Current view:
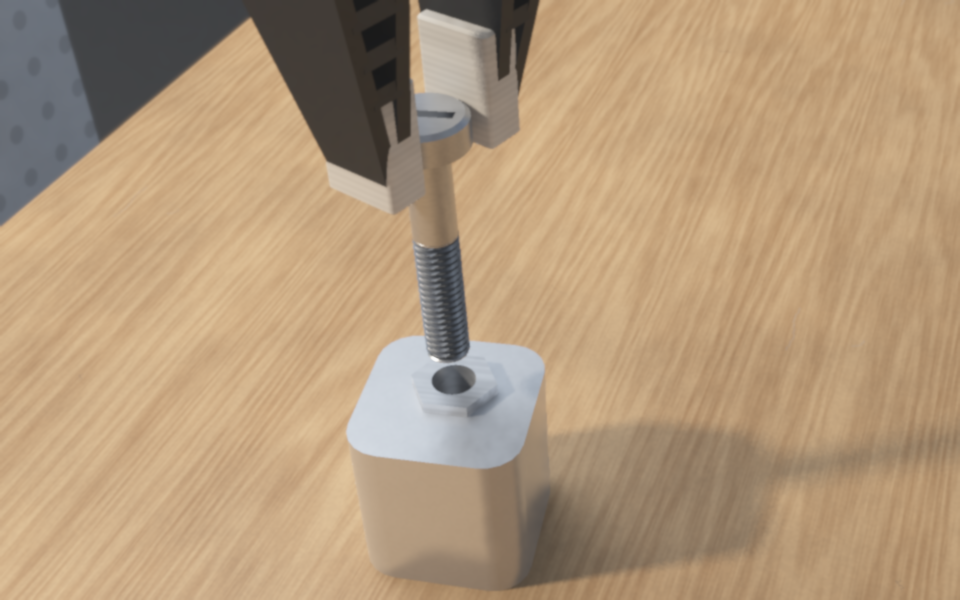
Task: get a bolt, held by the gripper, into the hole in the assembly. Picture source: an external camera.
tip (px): (448, 350)
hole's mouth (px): (453, 379)
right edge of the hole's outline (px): (476, 377)
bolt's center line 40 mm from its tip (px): (426, 157)
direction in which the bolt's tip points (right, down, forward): [0.07, 0.79, 0.61]

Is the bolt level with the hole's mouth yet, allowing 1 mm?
no
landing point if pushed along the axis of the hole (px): (452, 389)
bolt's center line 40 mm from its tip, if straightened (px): (428, 158)

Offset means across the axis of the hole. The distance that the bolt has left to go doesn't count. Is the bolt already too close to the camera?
Yes

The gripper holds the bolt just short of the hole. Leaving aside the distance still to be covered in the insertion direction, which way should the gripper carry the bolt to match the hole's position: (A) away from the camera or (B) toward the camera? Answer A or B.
A
